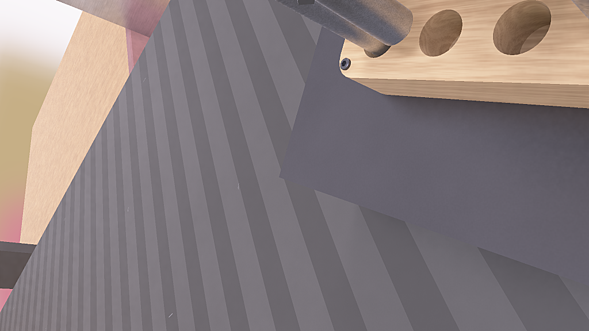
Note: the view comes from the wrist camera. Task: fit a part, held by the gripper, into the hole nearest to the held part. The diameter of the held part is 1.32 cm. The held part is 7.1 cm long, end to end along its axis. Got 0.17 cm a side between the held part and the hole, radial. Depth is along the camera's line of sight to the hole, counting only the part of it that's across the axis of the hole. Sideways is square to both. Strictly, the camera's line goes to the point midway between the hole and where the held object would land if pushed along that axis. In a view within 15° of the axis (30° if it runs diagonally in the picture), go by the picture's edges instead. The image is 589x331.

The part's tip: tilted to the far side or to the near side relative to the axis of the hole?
Near side
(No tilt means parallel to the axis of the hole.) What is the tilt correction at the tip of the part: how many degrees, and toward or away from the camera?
2° away from the camera
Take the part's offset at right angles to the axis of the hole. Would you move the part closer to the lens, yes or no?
Yes
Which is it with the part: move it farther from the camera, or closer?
Move it closer to the camera, 4 mm.
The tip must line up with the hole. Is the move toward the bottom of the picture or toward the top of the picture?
Up
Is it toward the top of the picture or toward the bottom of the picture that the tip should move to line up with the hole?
Up
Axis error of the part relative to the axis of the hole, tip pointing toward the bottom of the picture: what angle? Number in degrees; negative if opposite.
1
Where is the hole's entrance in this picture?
(439, 33)
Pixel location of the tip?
(400, 29)
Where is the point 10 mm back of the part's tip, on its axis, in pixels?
(380, 15)
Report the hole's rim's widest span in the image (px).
53
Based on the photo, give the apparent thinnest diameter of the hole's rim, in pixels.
36
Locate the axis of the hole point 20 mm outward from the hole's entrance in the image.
(403, 8)
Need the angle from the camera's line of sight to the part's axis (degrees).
50
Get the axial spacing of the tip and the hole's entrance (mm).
12
